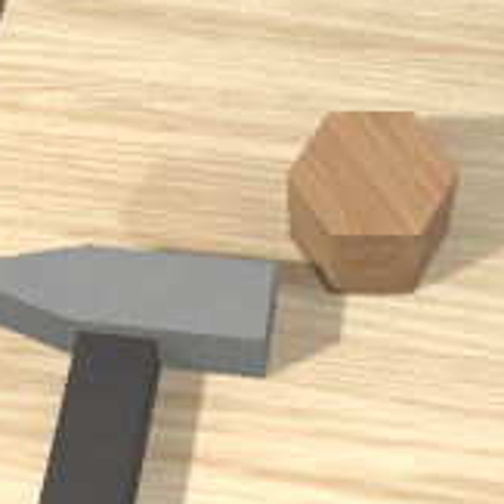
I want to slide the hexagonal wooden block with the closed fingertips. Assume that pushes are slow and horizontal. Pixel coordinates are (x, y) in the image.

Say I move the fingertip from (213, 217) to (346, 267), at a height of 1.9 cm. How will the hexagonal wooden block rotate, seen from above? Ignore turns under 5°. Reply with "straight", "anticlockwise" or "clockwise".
anticlockwise
